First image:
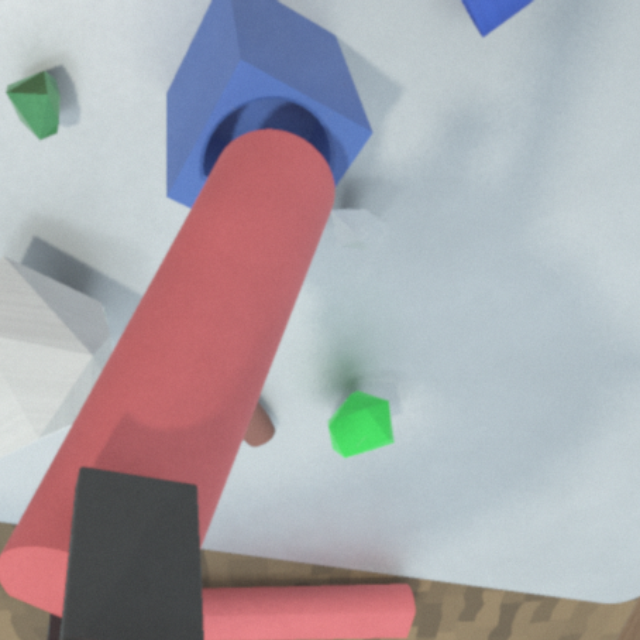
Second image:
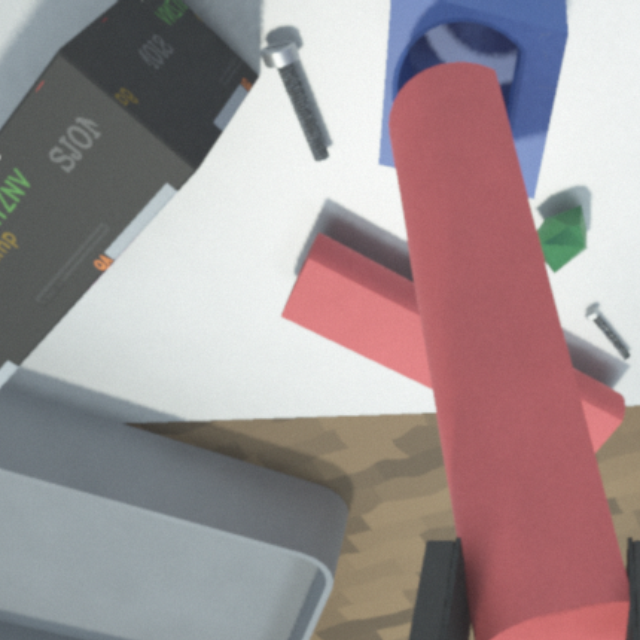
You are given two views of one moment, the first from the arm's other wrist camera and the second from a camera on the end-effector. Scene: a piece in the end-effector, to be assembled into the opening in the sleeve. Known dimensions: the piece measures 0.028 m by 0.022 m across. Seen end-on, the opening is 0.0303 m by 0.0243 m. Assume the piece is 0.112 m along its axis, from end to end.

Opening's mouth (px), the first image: (266, 166)
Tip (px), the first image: (273, 189)
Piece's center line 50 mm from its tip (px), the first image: (205, 334)
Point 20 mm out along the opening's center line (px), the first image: (274, 208)
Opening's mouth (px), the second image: (468, 102)
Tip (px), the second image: (459, 126)
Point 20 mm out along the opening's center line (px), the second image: (463, 139)
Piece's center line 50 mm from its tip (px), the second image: (501, 316)
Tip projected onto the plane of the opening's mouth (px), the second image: (463, 102)
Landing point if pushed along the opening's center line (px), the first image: (268, 161)
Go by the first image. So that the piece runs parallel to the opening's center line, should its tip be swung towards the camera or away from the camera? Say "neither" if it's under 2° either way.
neither
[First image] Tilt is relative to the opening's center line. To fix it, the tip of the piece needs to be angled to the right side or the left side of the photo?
It needs to be angled to the left side.
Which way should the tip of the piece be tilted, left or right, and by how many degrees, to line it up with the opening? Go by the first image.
Left, 20 degrees
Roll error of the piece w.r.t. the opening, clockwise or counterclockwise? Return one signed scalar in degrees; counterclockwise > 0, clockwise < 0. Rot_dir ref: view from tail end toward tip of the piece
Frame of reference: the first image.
14
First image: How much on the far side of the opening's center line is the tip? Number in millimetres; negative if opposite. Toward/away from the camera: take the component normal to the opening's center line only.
-1
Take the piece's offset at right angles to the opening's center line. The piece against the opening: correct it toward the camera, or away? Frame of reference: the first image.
away
